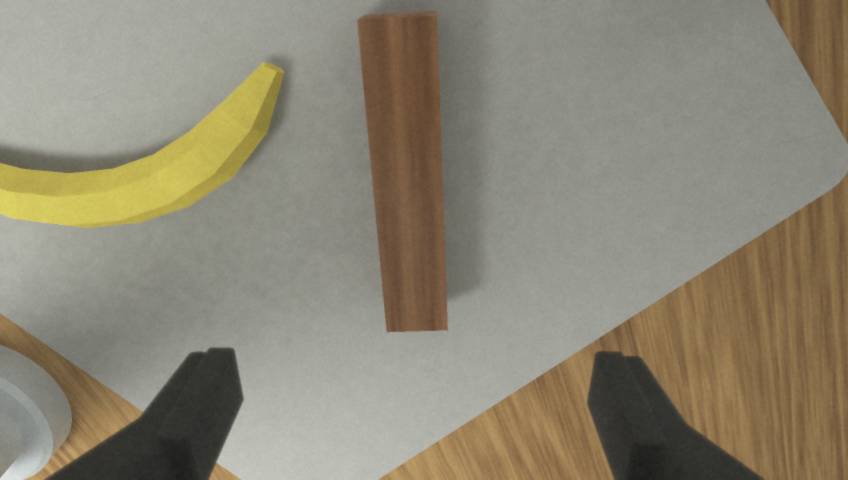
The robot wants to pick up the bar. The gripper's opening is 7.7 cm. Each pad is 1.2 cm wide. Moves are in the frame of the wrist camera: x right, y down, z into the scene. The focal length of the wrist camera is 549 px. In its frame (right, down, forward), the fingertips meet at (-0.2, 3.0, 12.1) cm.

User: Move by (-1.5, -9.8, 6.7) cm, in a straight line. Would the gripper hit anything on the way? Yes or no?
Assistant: No
